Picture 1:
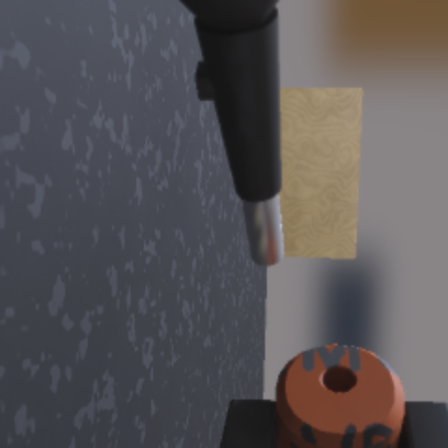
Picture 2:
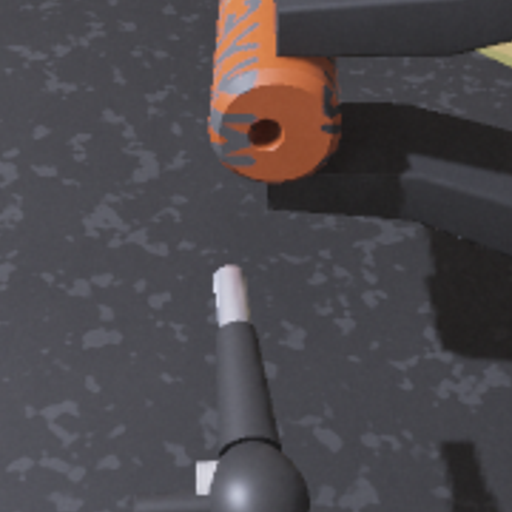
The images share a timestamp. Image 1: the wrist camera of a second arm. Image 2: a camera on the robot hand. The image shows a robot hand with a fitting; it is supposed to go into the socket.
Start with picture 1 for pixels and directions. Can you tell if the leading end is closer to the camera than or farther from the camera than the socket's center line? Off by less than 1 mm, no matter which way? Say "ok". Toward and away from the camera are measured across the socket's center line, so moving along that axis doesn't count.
farther
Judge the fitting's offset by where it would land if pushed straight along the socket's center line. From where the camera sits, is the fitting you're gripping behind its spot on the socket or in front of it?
Behind
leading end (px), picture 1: [267, 254]
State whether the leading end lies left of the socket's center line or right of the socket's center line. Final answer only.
left
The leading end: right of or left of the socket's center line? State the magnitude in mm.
9.8 mm left
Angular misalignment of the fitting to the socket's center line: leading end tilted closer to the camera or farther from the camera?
farther
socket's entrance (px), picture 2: [265, 135]
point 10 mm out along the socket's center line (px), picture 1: [342, 329]
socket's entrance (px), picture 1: [338, 378]
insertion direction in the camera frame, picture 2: [0.06, -0.77, 0.63]
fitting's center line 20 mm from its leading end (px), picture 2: [242, 391]
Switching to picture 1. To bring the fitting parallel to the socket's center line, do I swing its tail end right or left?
right
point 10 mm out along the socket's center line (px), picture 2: [264, 177]
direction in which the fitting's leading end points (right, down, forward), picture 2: [-0.06, -0.81, 0.59]
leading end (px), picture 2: [229, 276]
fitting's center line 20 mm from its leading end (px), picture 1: [248, 112]
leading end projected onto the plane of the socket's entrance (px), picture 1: [271, 355]
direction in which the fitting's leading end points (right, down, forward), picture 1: [0.08, 0.66, 0.75]
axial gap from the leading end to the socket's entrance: 19.0 mm
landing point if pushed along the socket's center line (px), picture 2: [233, 192]
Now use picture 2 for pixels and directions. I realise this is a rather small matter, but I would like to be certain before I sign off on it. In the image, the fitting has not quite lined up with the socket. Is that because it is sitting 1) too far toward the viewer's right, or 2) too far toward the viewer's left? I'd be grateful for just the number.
2
